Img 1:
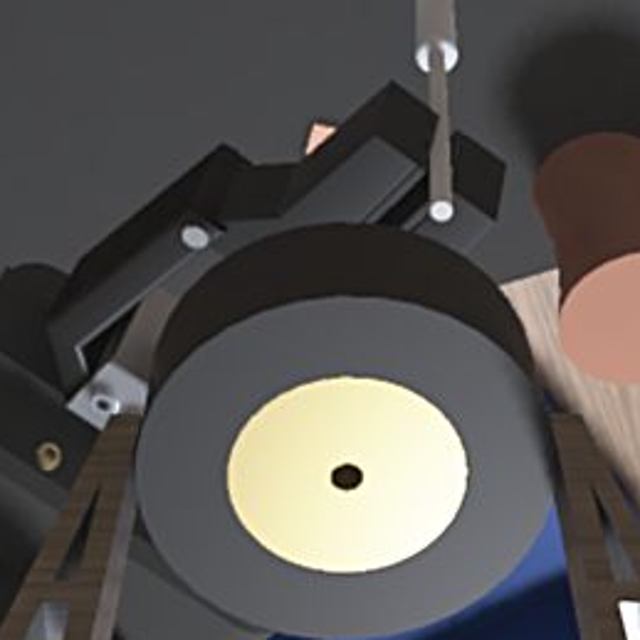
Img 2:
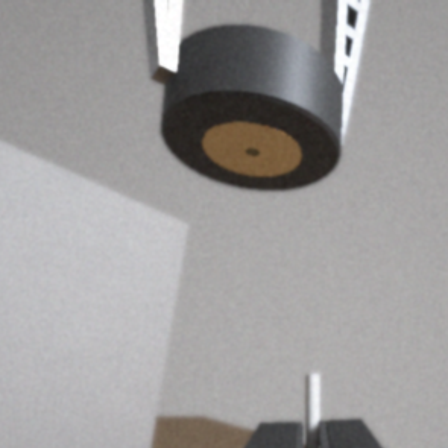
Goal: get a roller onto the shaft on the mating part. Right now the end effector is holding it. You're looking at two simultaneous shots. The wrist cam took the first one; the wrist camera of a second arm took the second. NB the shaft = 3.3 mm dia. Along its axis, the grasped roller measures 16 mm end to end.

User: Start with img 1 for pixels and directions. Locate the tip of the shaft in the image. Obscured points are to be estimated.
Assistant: (441, 211)
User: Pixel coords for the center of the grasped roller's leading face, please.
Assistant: (343, 386)
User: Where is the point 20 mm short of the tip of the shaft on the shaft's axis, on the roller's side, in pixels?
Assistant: (443, 281)
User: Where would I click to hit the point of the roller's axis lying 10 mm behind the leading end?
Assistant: (345, 442)
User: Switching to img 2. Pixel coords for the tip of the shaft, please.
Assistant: (312, 374)
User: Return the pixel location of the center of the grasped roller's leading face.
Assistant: (252, 152)
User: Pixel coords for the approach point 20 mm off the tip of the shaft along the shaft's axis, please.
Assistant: (312, 294)
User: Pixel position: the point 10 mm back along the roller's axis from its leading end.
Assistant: (255, 114)
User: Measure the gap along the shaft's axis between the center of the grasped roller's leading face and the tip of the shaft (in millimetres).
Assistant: 55.6 mm
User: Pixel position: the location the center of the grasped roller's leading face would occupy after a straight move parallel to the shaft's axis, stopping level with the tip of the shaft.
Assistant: (250, 374)
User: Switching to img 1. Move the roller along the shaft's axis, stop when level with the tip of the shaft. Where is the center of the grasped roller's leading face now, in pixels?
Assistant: (361, 161)
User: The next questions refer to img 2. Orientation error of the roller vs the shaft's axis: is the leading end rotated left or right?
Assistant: Left
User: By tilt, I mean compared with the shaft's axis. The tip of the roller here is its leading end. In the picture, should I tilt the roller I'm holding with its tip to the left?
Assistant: No
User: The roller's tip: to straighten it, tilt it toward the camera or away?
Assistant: Away, by 3°.
